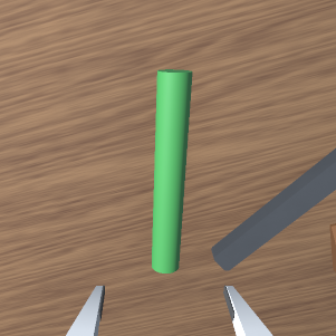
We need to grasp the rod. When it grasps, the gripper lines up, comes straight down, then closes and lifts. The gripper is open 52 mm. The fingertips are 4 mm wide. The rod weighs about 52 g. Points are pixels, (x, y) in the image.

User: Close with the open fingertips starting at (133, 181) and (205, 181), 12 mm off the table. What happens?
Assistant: It's held firmly, and lifts cleanly.
